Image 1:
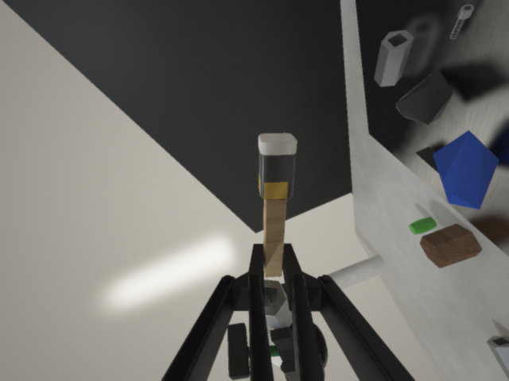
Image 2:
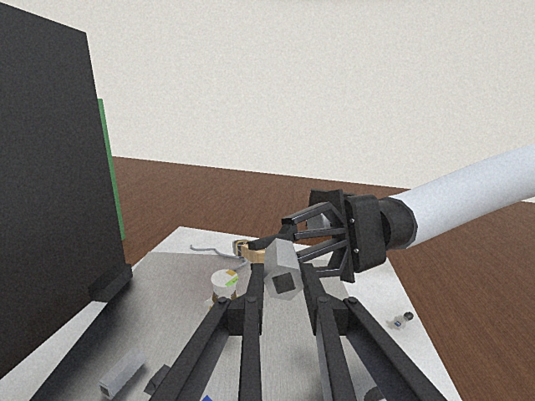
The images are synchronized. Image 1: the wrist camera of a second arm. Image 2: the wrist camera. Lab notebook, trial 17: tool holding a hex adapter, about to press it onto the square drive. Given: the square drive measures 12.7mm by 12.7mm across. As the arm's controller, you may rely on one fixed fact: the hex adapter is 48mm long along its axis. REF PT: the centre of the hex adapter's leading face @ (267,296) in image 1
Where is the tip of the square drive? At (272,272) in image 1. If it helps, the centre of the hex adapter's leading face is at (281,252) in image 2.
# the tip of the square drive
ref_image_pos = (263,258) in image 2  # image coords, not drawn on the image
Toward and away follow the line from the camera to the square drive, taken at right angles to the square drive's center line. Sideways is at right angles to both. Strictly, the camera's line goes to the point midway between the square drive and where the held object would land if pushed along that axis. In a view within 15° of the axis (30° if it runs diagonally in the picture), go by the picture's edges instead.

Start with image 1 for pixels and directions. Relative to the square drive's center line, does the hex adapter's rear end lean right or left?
right
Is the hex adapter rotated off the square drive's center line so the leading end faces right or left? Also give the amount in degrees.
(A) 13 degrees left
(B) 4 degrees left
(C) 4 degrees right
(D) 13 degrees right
A
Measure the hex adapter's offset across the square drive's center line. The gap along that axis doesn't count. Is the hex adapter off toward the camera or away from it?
toward
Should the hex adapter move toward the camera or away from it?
away
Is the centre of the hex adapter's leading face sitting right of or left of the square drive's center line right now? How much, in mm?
2.9 mm left
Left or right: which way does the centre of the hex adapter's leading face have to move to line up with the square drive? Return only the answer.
right
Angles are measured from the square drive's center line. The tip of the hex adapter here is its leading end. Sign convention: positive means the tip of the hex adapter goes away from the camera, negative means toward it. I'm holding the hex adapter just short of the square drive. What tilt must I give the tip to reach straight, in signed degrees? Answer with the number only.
22
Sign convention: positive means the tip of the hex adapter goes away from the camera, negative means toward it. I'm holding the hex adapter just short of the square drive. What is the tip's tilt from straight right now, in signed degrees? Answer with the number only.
-22
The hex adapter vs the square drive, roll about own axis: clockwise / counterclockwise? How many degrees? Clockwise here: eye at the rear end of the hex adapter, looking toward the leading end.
18 degrees counterclockwise
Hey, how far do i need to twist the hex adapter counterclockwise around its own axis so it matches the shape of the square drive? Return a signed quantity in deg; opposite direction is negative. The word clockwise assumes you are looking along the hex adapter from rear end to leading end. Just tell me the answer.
-18
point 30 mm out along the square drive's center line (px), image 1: (271,299)
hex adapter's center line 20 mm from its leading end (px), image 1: (273,304)
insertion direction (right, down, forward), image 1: [-0.01, -0.90, -0.45]
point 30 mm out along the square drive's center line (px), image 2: (274,263)
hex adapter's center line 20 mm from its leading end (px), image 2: (282,263)
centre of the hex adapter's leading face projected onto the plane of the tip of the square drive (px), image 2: (276,251)
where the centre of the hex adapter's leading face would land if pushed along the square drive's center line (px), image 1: (267,286)
